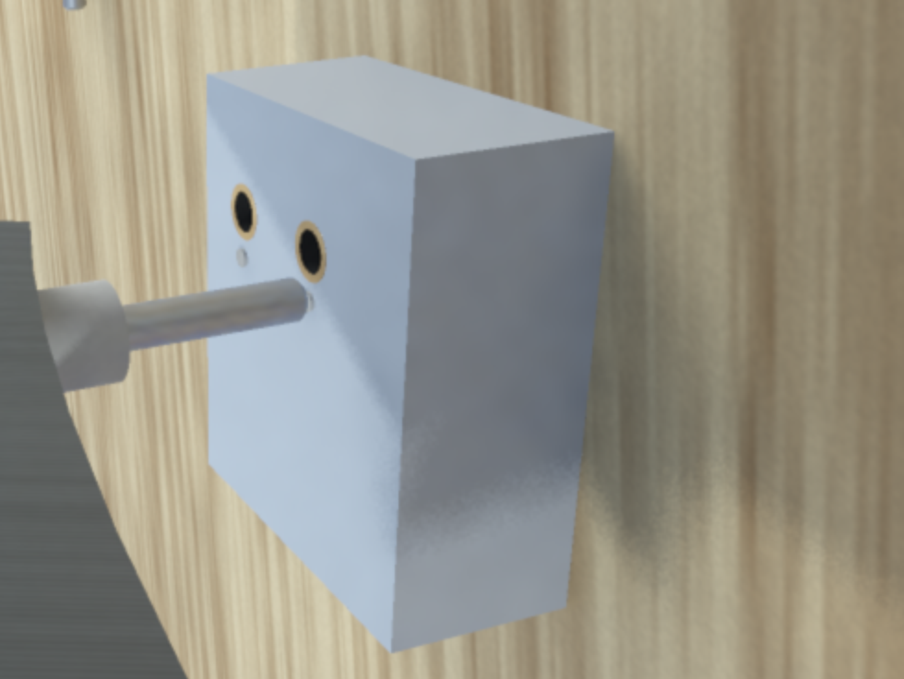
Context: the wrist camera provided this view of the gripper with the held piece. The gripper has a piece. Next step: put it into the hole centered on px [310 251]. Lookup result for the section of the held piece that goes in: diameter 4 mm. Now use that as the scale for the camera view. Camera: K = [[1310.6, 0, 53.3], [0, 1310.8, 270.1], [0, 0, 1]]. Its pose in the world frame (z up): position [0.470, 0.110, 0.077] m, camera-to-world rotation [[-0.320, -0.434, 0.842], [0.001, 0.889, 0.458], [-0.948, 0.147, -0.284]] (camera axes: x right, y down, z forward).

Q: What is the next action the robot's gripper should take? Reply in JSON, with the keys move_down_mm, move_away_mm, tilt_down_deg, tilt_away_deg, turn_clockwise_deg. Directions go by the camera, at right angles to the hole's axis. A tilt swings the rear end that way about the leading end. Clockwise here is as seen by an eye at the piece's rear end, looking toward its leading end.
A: {"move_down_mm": -4.1, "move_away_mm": 5.4, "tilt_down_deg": 0, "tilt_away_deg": 0, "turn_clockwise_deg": 0}
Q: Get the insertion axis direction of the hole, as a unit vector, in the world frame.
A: [0.00, 0.00, -1.00]
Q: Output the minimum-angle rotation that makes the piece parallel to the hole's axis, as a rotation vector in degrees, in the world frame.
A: [0, 0, 0]
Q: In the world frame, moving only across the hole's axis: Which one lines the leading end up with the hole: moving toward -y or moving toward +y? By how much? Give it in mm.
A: -y, 1 mm
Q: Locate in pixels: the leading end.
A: (300, 298)
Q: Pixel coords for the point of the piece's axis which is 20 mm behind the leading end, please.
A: (88, 334)
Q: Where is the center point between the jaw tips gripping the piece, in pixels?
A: (3, 312)
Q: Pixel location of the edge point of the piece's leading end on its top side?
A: (297, 283)
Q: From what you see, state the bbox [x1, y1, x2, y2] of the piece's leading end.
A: [292, 283, 308, 314]
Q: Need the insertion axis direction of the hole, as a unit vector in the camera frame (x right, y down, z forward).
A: [0.95, -0.15, 0.28]
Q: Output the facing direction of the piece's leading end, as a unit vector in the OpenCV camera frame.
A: [0.95, -0.15, 0.28]
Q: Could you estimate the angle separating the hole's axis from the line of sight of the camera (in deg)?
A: 62°
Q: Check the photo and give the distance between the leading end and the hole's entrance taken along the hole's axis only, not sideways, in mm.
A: 5 mm
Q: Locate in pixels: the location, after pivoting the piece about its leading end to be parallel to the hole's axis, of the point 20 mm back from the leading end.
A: (88, 334)
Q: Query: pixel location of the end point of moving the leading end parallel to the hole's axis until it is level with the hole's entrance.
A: (345, 290)
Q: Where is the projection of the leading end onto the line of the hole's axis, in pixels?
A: (266, 258)
